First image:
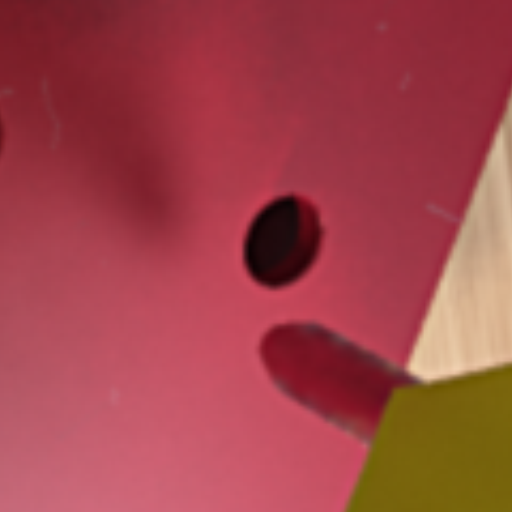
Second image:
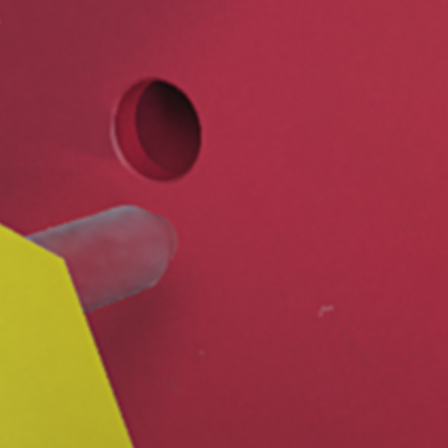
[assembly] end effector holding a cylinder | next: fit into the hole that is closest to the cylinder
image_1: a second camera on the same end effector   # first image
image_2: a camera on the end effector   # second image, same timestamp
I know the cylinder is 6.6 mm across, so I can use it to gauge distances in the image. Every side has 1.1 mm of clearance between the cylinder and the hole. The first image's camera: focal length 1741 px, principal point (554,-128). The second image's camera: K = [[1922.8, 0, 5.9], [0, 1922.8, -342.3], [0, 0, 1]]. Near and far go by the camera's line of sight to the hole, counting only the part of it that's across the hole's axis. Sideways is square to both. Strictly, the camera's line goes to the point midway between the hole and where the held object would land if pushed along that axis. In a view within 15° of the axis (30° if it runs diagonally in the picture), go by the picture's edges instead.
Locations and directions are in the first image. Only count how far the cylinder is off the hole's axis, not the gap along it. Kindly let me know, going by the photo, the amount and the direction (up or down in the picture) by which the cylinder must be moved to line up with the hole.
Up, 8.4 mm

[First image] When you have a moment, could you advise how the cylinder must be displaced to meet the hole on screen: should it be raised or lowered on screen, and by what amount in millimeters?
Raised, 8.4 mm

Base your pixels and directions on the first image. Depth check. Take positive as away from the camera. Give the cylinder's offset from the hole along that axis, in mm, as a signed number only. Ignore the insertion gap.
-4.2

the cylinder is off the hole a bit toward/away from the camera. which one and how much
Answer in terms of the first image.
toward, 4.2 mm
